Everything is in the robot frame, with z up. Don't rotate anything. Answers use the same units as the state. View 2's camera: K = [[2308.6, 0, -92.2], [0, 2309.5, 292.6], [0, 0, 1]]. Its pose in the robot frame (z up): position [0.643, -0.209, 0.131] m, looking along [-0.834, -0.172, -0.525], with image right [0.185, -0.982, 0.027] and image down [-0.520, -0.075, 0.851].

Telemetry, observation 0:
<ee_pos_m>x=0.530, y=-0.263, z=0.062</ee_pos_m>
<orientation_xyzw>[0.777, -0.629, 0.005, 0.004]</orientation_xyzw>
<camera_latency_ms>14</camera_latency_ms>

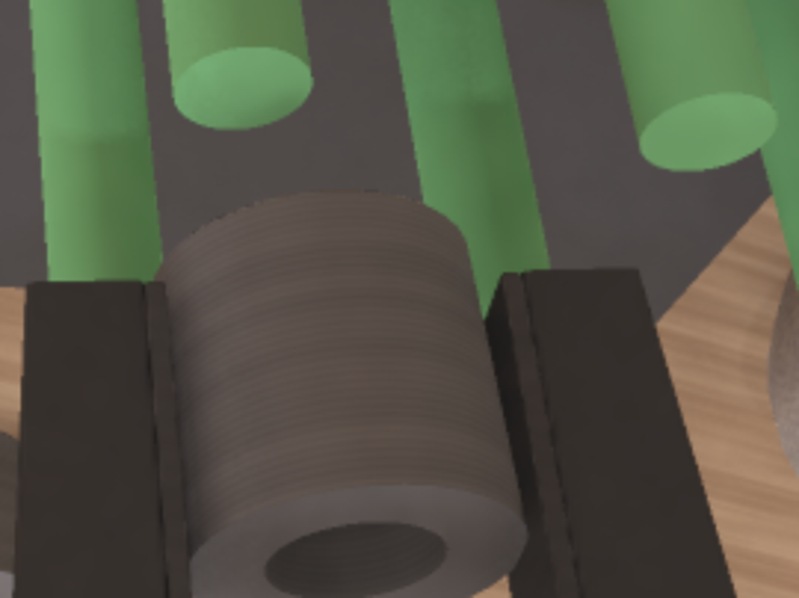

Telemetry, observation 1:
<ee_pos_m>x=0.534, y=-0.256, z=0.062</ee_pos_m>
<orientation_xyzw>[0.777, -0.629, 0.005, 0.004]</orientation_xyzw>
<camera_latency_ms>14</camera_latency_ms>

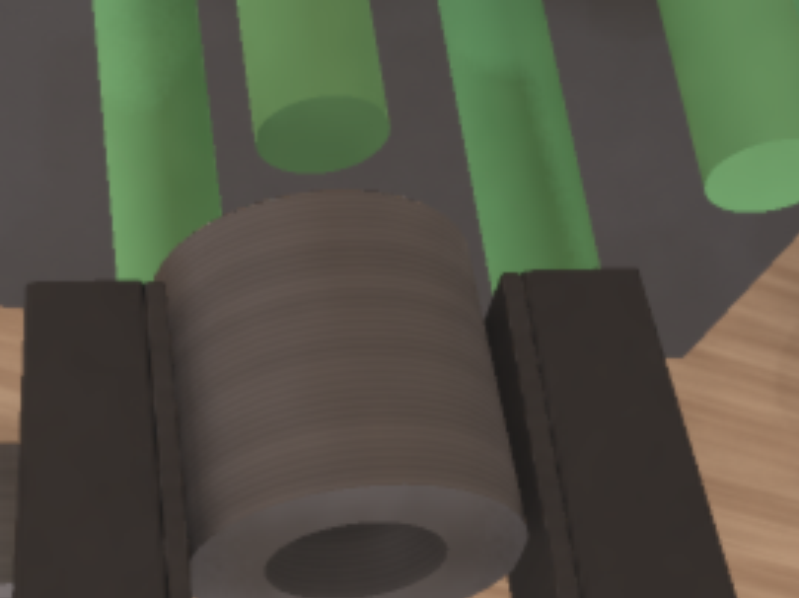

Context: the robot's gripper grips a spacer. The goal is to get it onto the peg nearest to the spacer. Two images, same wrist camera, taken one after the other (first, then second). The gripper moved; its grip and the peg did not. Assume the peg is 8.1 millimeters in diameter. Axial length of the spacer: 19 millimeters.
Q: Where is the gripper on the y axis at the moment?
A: -0.256
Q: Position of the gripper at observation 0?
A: x=0.530, y=-0.263, z=0.062
